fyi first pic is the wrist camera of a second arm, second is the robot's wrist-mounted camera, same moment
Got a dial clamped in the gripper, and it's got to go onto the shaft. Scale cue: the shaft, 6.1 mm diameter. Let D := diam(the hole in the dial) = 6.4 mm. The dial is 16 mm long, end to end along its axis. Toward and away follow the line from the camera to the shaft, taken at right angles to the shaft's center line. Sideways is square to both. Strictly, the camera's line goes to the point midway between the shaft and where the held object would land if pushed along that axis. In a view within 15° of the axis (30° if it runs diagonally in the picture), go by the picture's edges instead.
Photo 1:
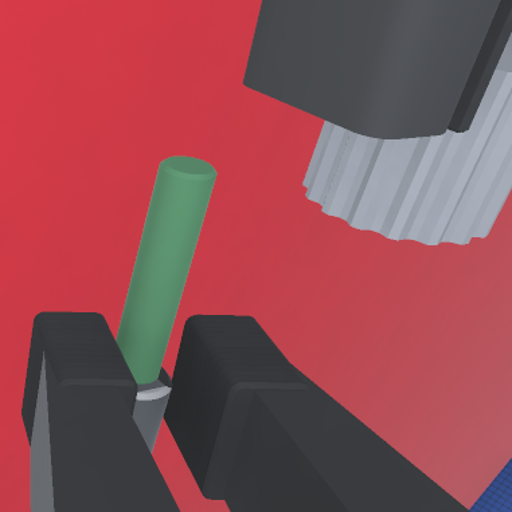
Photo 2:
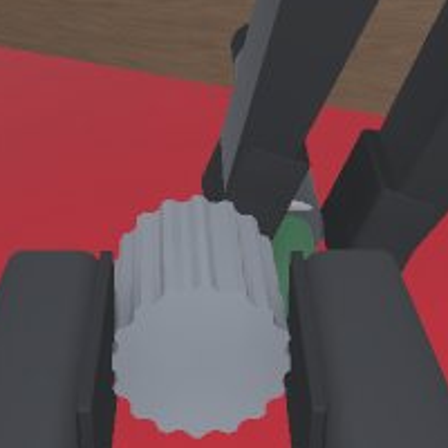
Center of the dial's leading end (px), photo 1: (393, 202)
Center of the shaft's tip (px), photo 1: (189, 165)
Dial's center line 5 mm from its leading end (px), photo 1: (413, 157)
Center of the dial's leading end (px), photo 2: (194, 265)
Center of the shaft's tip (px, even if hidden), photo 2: (314, 368)
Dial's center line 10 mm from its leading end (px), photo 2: (198, 321)
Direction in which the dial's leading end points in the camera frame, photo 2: [-0.04, -0.35, 0.93]
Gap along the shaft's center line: 0 mm
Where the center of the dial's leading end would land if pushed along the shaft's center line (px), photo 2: (194, 262)
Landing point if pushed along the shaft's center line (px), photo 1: (392, 207)
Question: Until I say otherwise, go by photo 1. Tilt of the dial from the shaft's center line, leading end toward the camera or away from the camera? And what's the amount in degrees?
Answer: Away, 2 deg
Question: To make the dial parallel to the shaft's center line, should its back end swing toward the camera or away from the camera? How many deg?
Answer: Away, 2 deg
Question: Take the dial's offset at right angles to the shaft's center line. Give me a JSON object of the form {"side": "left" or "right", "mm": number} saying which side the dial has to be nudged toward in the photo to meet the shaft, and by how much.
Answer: {"side": "left", "mm": 20}
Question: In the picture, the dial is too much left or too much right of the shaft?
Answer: Too much right
